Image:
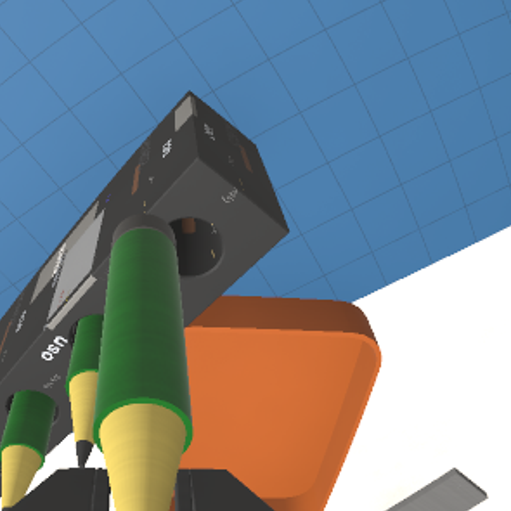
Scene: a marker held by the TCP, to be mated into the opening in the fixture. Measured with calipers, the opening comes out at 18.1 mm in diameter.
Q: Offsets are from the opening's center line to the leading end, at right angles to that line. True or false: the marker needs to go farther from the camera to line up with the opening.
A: True

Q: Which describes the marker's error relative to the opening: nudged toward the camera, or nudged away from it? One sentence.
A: It's nudged toward the camera.

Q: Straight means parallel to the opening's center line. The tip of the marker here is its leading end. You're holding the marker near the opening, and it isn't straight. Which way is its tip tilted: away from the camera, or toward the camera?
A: away

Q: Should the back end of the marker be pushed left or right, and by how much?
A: Left, 2°

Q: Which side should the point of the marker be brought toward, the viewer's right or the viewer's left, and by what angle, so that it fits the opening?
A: The viewer's right, 2°

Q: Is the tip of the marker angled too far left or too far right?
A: Too far left

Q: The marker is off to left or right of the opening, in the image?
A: Left

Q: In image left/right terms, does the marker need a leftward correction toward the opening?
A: No
